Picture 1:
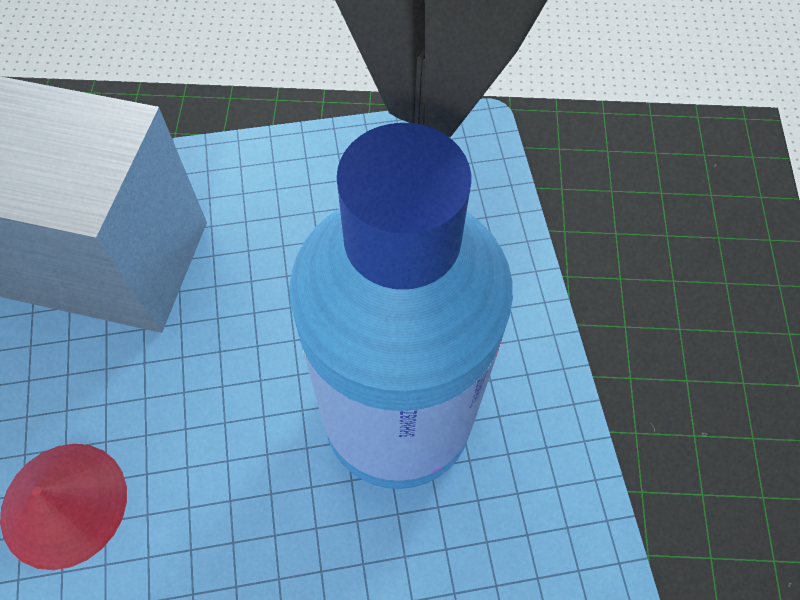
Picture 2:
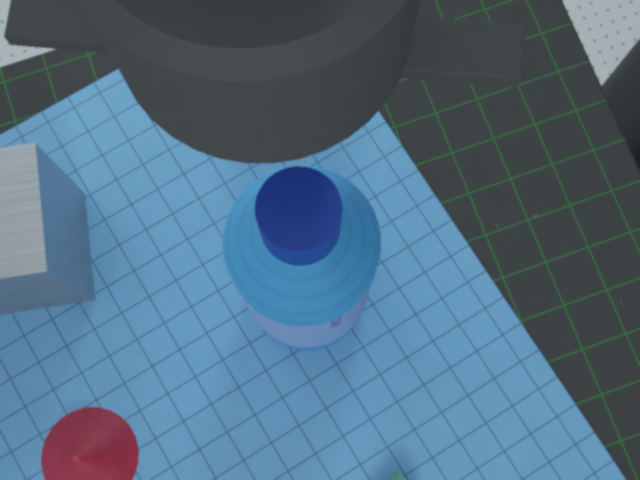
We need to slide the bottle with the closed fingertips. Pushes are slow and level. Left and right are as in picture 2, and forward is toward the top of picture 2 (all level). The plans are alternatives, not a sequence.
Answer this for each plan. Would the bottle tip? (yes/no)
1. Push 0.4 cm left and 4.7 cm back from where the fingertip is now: yes
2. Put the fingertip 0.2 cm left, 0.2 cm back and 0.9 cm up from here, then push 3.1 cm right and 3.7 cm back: yes
